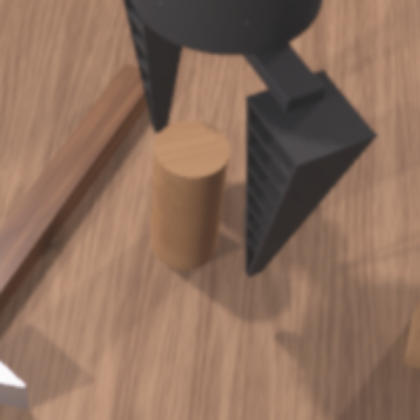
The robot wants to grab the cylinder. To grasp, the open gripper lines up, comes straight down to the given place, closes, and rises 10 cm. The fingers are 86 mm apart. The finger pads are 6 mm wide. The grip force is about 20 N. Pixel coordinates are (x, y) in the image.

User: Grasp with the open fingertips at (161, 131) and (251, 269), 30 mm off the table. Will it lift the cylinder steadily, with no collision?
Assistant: Yes
